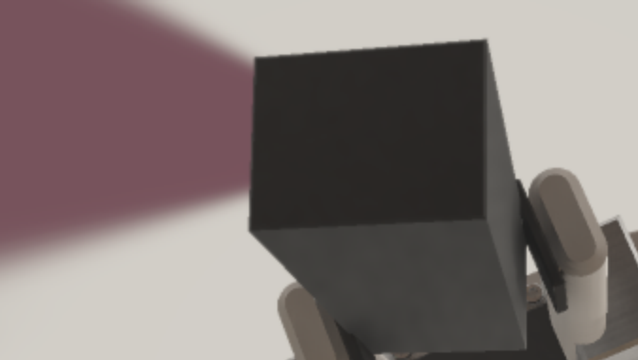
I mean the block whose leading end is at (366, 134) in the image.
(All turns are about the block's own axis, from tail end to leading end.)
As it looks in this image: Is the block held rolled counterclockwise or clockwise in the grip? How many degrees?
clockwise, 22°
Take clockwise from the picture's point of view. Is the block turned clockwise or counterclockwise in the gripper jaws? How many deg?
clockwise, 22°
